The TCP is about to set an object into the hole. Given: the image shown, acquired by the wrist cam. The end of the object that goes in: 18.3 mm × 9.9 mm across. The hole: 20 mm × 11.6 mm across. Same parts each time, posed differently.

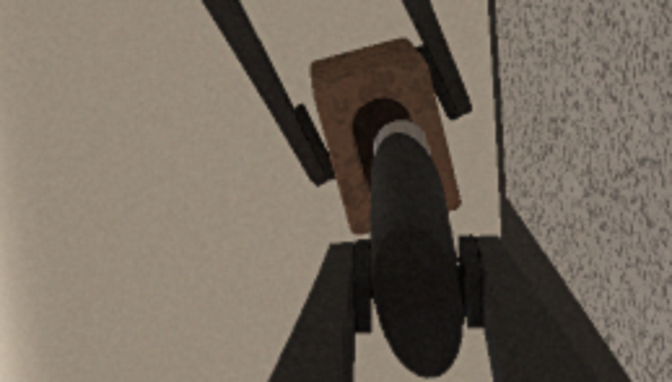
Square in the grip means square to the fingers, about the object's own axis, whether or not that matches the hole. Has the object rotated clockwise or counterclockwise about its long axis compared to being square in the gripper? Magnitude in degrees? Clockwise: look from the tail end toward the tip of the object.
9° counterclockwise

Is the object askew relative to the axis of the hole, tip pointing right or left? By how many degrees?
4° right

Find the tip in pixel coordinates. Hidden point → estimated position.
(405, 163)

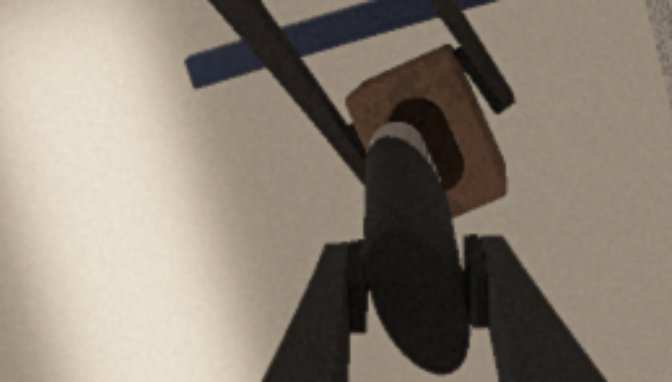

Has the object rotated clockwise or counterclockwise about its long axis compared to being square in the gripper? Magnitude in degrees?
21° counterclockwise

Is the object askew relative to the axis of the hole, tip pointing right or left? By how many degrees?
5° left

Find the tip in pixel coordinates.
(405, 163)

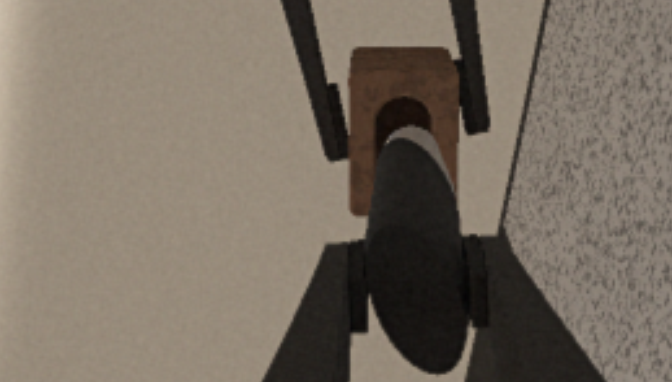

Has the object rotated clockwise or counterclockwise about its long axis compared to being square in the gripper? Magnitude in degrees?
19° counterclockwise

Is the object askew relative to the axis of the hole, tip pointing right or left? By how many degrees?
2° right

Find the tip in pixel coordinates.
(419, 168)
